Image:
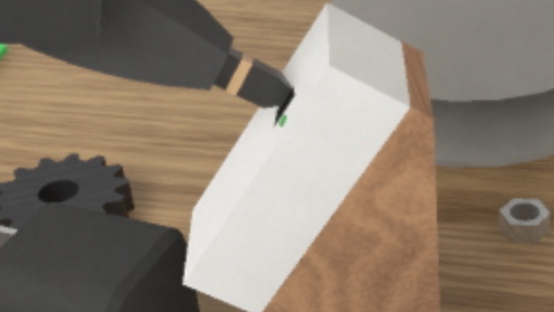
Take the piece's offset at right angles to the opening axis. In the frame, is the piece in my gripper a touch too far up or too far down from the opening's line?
up

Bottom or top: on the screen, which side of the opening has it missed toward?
top

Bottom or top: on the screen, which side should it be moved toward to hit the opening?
bottom

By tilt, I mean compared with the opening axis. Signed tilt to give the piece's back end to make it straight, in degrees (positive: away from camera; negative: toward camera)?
-7°

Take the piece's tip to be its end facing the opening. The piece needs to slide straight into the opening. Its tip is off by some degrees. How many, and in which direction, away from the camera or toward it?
7 degrees, toward the camera.
